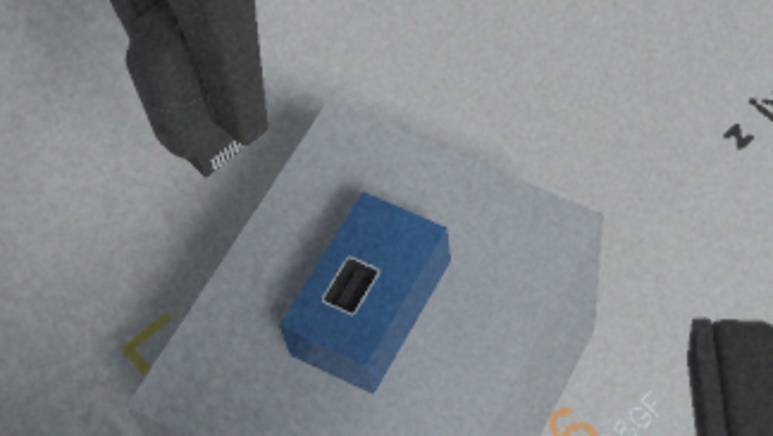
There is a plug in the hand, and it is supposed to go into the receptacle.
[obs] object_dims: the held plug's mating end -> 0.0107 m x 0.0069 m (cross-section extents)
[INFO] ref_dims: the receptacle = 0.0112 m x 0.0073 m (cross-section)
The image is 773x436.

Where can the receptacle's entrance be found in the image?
[350, 285]
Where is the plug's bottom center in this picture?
[217, 146]
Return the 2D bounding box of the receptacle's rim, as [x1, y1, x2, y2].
[322, 257, 378, 314]
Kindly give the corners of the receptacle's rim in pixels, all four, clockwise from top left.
[348, 257], [378, 271], [353, 314], [322, 300]
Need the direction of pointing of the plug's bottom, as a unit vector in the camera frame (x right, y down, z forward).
[0.01, 0.48, 0.88]
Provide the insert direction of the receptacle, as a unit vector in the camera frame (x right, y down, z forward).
[0.03, 0.49, 0.87]
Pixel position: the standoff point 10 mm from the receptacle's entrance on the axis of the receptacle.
[345, 263]
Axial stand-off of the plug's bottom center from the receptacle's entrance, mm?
72.1 mm
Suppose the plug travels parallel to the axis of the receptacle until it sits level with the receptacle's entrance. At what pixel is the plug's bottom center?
[284, 329]
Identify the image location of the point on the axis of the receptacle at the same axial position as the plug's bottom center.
[302, 95]
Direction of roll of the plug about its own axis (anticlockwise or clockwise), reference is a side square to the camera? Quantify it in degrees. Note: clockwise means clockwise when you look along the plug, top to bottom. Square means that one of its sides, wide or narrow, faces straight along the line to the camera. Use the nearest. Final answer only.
24° anticlockwise
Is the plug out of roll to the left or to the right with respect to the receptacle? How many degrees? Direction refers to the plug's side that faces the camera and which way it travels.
18° left
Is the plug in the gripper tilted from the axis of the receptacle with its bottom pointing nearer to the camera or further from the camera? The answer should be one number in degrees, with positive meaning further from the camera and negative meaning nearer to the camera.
1
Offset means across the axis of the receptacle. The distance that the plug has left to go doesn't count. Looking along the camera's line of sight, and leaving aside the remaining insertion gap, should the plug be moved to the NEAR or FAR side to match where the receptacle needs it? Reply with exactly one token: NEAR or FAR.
FAR
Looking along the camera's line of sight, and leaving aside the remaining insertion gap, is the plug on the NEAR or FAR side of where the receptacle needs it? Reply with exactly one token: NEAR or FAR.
NEAR
